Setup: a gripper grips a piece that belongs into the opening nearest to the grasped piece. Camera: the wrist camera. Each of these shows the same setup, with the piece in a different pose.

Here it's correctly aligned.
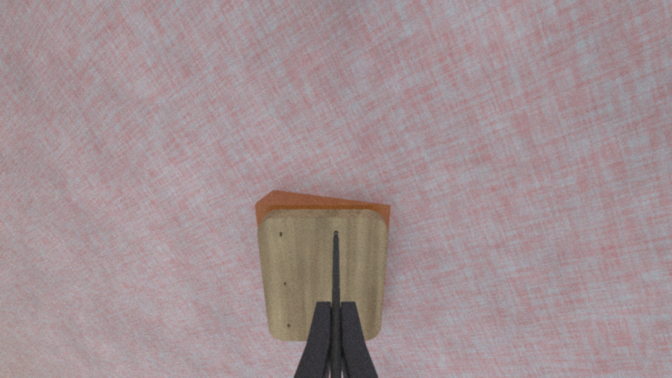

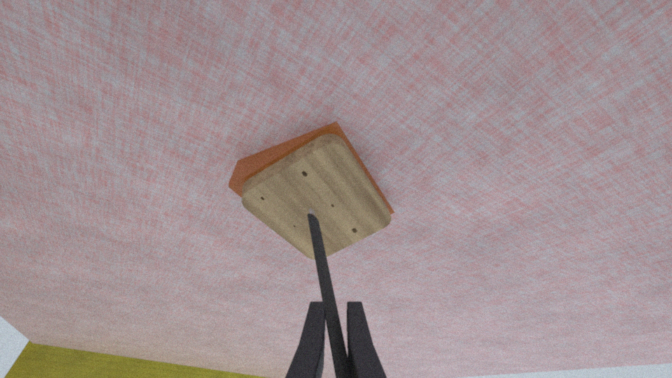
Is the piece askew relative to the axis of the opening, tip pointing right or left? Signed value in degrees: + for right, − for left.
0

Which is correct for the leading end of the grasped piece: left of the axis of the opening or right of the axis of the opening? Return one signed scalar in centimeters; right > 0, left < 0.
0.00

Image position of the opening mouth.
[304, 174]

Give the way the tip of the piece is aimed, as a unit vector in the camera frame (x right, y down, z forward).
[-0.20, -0.66, 0.72]

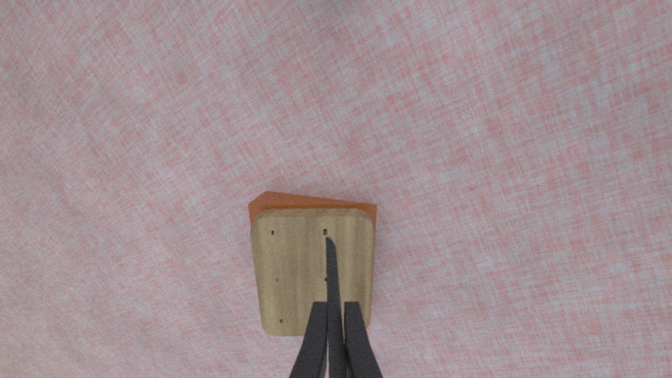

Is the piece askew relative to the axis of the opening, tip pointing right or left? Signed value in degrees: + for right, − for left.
-2

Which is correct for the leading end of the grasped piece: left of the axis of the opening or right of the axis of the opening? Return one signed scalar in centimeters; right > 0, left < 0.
0.30

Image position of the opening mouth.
[325, 232]

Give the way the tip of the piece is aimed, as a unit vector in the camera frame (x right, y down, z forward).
[-0.05, -0.35, 0.93]

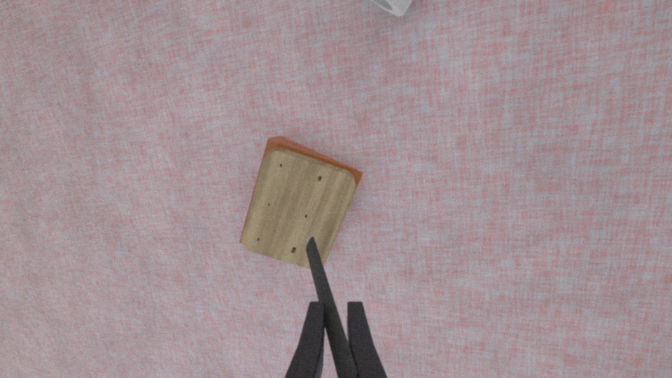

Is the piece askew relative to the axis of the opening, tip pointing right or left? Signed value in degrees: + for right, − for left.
-13

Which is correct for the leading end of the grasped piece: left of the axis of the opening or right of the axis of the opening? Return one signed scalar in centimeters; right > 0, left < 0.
-0.10

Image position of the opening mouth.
[319, 178]

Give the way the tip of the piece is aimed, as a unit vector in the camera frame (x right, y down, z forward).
[-0.23, -0.35, 0.91]

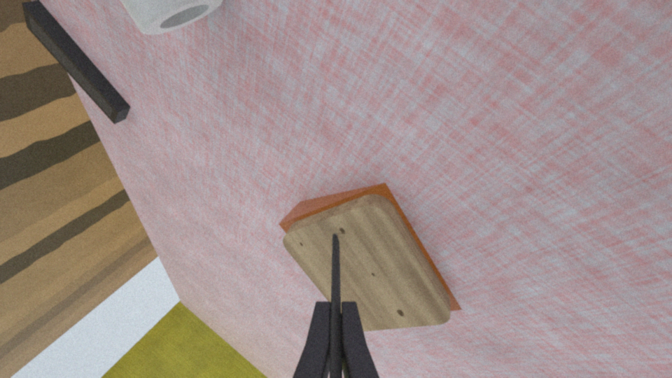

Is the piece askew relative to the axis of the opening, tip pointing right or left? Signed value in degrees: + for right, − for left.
-13

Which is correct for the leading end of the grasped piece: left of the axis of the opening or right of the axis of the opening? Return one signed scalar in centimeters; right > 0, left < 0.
-0.21

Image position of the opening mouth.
[342, 231]

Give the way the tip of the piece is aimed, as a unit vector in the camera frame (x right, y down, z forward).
[0.00, -0.38, 0.92]

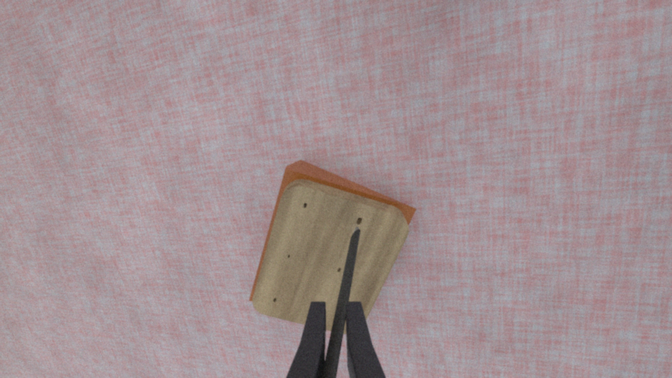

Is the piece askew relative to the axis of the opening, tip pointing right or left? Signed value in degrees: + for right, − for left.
11

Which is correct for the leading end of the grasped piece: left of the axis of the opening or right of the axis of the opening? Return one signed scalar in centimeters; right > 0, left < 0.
-0.19

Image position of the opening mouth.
[359, 221]

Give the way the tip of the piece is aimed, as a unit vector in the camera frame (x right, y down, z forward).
[0.17, -0.45, 0.87]

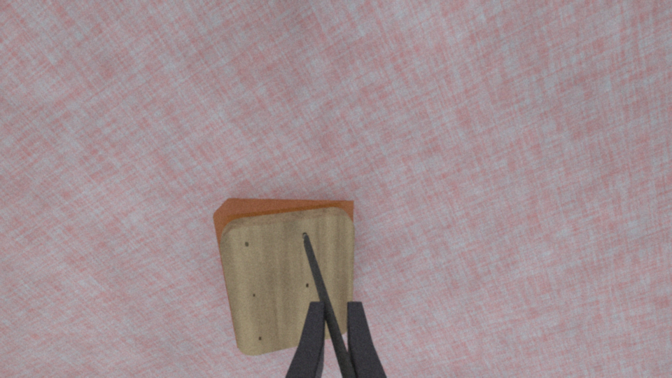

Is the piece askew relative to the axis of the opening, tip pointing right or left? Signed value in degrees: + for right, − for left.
0

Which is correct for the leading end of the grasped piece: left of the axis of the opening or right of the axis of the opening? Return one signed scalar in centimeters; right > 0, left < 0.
-0.01

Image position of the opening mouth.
[304, 236]

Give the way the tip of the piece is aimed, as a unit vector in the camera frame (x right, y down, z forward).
[-0.26, -0.37, 0.89]

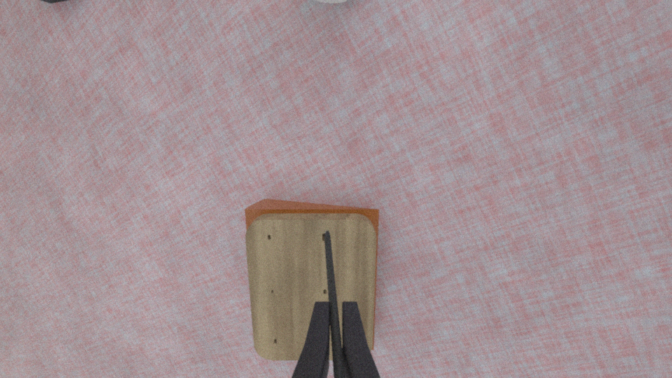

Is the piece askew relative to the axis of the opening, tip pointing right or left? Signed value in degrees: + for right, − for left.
-5

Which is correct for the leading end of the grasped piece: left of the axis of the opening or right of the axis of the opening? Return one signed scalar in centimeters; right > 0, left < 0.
0.11

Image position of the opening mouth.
[324, 237]

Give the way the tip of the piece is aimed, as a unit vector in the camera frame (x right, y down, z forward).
[-0.08, -0.42, 0.91]
